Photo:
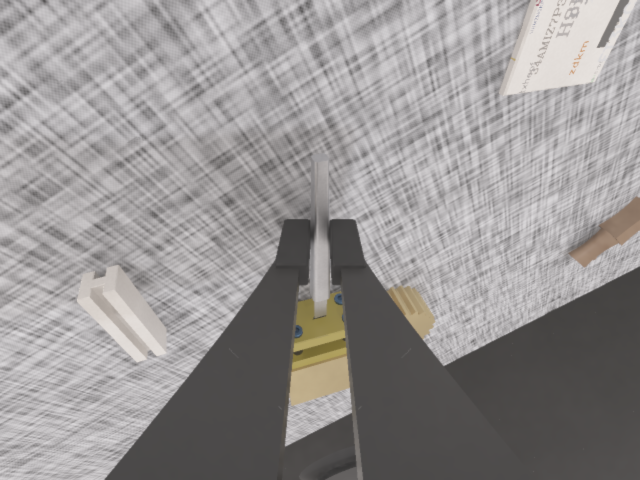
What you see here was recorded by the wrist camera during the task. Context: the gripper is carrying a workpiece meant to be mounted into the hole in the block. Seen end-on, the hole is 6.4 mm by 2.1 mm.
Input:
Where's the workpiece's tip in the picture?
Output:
(320, 315)
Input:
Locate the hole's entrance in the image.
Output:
(319, 315)
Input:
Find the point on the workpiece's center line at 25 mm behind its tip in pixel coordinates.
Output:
(320, 277)
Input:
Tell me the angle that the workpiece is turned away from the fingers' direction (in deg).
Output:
73°
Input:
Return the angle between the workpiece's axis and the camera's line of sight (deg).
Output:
34°
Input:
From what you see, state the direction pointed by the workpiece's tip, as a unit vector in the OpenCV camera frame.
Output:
[0.00, 0.72, 0.70]
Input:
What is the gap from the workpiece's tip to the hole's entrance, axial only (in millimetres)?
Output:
2.7 mm
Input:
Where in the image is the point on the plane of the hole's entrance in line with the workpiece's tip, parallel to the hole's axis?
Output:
(320, 318)
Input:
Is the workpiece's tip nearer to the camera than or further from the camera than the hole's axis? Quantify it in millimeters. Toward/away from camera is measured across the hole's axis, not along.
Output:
Nearer, 1.5 mm
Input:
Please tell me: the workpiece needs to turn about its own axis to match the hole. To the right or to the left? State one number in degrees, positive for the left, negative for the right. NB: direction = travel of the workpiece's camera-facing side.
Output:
3
